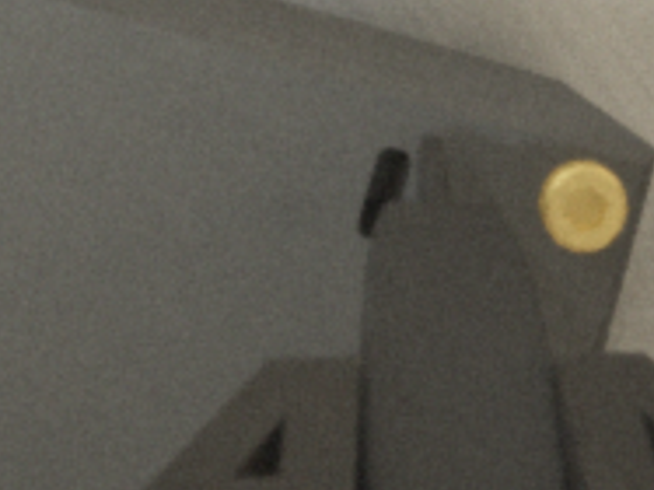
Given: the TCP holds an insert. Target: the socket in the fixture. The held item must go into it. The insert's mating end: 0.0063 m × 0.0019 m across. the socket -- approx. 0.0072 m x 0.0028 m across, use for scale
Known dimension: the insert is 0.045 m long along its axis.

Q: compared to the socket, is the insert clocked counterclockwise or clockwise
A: counterclockwise

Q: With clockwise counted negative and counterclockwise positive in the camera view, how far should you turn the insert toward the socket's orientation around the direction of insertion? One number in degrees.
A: -16°

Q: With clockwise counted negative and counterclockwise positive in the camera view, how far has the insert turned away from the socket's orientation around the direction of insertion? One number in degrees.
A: +16°

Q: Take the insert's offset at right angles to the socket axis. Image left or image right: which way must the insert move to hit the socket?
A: Image left

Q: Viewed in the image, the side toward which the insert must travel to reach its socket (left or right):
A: Left

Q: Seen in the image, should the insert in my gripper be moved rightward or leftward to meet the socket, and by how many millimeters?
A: Leftward, 3.5 mm

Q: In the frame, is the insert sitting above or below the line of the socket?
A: Above

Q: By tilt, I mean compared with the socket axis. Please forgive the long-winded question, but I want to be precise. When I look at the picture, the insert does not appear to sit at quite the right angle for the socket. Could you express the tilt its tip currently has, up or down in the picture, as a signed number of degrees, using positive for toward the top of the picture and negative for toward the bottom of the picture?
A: +16°

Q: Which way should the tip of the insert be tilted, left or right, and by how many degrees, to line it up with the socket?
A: Left, 3 degrees

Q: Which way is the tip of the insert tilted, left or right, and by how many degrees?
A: Right, 3 degrees
